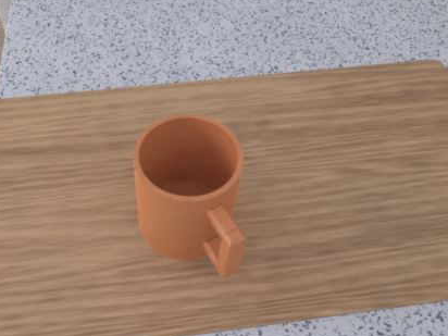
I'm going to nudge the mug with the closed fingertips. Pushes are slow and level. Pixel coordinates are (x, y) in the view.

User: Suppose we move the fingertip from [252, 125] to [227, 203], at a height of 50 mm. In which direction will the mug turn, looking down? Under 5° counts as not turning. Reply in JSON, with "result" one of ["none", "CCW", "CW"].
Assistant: {"result": "CW"}
